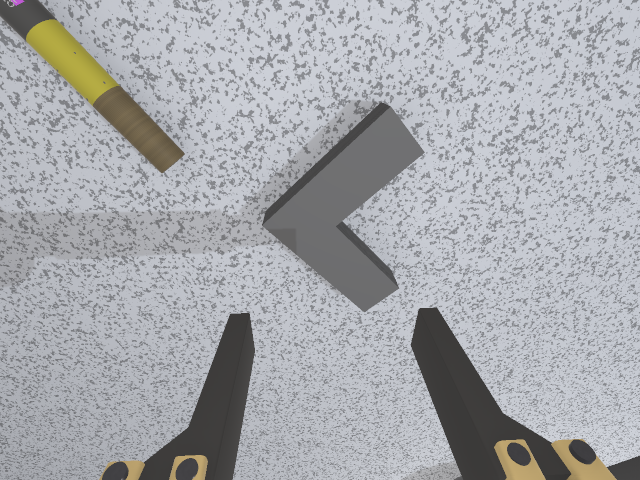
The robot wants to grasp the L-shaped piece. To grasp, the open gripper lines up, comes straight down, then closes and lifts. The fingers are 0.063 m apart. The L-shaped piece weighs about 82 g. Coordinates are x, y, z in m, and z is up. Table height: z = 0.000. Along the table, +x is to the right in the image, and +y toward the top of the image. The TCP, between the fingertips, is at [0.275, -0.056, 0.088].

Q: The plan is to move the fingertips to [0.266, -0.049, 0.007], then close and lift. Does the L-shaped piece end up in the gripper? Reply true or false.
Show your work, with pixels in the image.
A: Open fingertips: [255, 223] and [358, 221]
Their height above the table: 0.007 m
Way in: clear.
The fingers overlap it by 0.013 m from their tips.
Width at the pads: 0.052 m
Once gripped, the pads press on it about 20° from head-on.
Weight: about 82 g
Center of mass: [342, 220], 0.019 m horizontally from the middle of where it's gripped
The pads can hold that.
Answer: true
